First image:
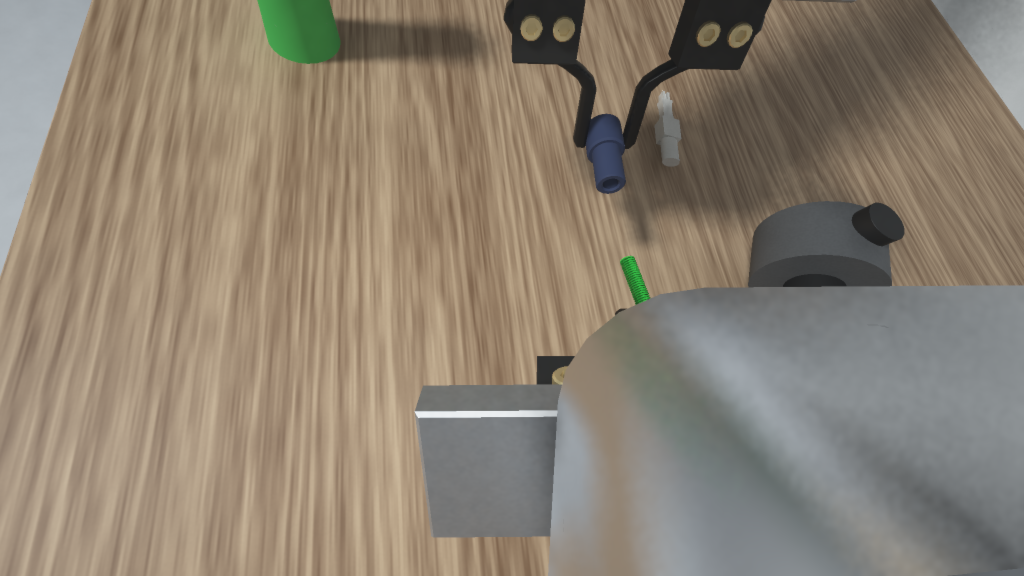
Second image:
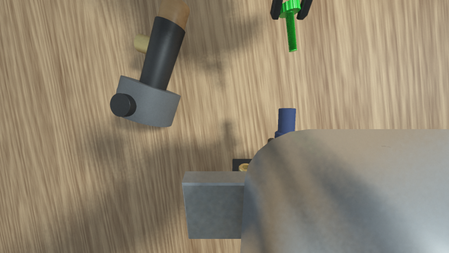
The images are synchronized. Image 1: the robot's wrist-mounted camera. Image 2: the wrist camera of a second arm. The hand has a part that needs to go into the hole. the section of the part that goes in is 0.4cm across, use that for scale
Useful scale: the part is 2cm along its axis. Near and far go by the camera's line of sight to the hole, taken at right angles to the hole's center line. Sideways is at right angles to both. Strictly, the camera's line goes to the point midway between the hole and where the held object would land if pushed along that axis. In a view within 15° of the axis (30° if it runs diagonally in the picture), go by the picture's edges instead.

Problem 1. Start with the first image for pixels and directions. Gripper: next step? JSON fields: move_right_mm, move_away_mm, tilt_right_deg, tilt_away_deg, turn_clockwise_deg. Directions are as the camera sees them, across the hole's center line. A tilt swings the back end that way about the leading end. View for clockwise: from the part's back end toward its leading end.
{"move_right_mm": -1.2, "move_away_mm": 3.4, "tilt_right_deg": -10, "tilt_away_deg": -1, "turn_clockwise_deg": 0}
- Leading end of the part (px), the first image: [627, 259]
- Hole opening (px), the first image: [610, 185]
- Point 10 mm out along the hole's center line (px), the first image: [615, 212]
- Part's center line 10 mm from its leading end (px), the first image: [639, 292]
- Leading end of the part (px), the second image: [293, 51]
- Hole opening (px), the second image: [287, 108]
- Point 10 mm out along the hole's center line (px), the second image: [288, 89]
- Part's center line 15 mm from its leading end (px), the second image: [289, 17]
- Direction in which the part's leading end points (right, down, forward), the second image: [0.18, 0.97, 0.19]
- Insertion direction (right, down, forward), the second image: [0.01, 0.99, 0.15]
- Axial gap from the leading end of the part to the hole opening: 0.028 m
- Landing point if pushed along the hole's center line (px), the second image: [290, 108]
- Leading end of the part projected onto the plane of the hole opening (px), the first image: [613, 176]

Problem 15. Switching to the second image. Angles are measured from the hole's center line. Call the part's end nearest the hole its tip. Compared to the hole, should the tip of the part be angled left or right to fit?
Left.

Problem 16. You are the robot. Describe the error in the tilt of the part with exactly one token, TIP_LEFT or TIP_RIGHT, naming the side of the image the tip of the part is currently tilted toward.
TIP_RIGHT

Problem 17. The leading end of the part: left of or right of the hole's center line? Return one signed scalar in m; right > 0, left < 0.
0.001

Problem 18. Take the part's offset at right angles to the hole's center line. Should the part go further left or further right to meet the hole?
left
